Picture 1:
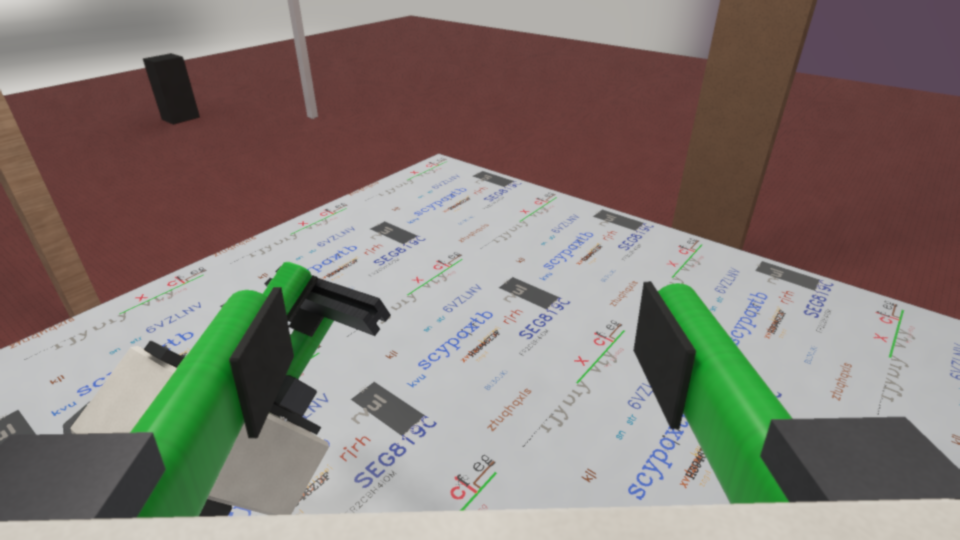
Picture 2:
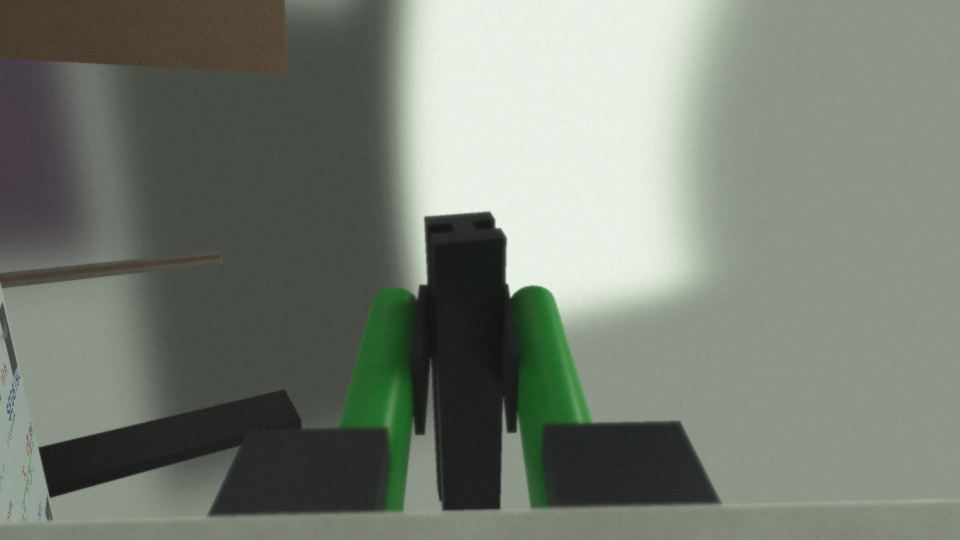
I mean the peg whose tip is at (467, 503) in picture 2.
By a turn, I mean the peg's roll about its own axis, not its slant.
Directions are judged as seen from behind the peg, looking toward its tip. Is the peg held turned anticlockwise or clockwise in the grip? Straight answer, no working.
Anticlockwise

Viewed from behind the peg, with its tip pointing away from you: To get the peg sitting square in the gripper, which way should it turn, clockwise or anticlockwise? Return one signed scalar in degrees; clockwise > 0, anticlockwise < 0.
10
